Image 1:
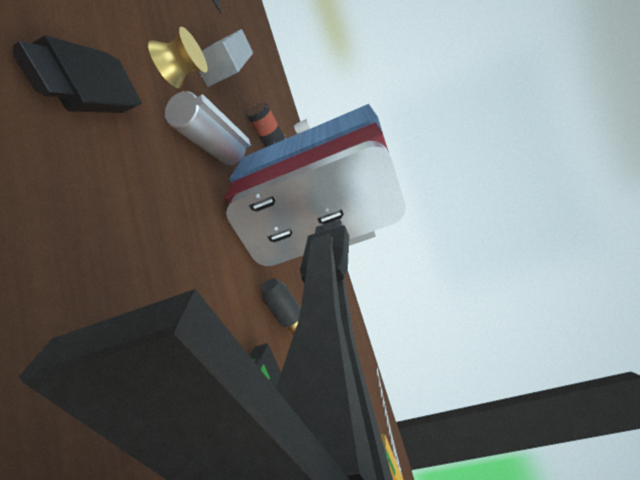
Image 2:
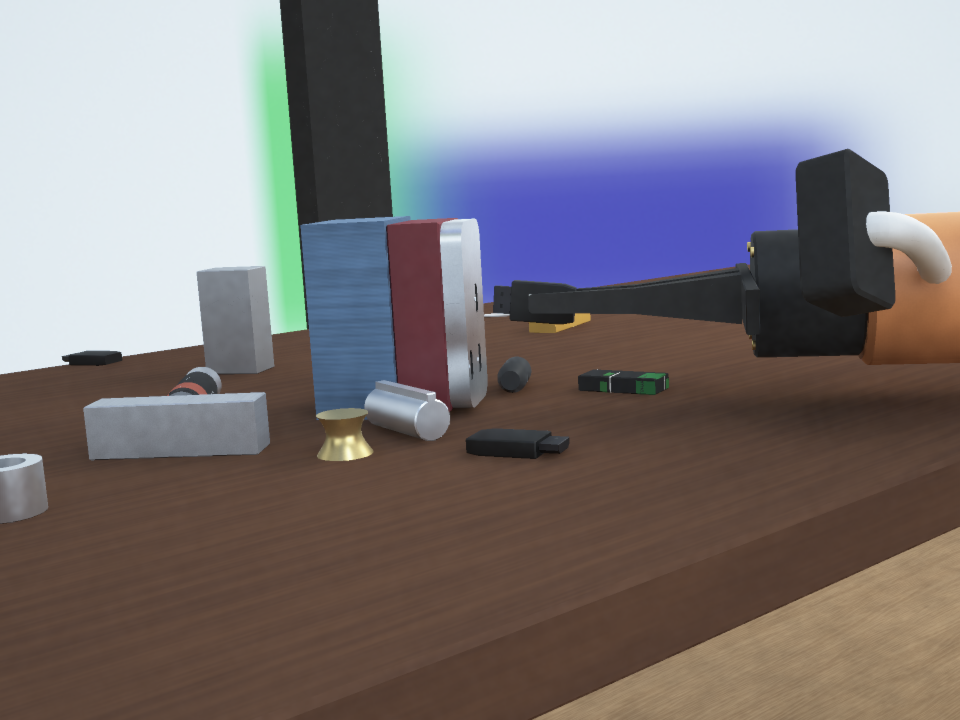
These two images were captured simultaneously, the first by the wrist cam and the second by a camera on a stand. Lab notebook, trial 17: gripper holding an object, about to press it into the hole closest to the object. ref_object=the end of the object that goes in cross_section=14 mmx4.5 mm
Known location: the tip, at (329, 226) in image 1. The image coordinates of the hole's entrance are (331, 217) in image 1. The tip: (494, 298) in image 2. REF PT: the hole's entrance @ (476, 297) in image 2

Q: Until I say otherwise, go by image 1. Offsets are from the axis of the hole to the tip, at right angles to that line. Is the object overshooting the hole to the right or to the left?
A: left
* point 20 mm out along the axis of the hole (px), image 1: (332, 236)
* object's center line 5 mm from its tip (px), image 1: (329, 231)
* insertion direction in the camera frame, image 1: [0.00, -0.53, 0.85]
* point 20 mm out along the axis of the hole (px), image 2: (514, 296)
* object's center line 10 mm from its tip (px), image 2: (513, 300)
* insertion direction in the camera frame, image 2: [-0.98, 0.02, 0.20]
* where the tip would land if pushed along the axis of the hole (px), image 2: (476, 299)
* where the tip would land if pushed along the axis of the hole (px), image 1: (329, 217)
